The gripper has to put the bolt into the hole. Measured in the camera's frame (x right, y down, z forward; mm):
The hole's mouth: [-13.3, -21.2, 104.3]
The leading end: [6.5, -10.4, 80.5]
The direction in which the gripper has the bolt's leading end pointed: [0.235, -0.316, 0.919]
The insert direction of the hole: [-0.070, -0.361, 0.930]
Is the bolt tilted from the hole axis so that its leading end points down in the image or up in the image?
down
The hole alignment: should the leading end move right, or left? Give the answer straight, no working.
left
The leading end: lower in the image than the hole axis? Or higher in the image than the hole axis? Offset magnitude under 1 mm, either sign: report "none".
lower
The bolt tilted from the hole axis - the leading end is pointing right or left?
right
